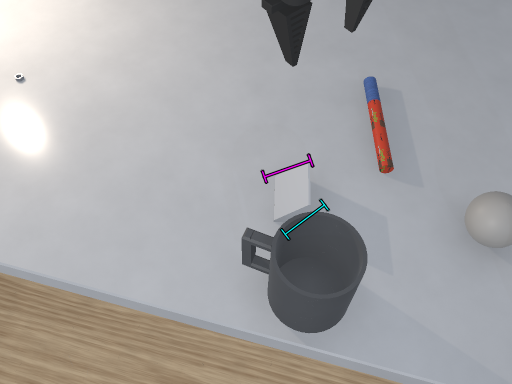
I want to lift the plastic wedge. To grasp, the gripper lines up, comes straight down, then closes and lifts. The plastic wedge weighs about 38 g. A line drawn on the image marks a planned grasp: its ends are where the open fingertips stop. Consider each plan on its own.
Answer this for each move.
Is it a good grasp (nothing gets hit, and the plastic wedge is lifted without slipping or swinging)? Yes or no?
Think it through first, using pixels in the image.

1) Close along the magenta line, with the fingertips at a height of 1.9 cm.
Open fingertips: [264, 176] and [310, 160]
Way in: clear.
The fingers overlap it by 0.6 cm from their tips.
They meet a corner or a slope.
That's too steep for friction to hold.
Answer: No

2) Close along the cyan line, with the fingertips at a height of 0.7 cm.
Open fingertips: [285, 234] and [324, 205]
Way in: clear.
The fingers overlap it by 2.9 cm from their tips.
They meet a corner or a slope.
That's too steep for friction to hold.
Answer: No
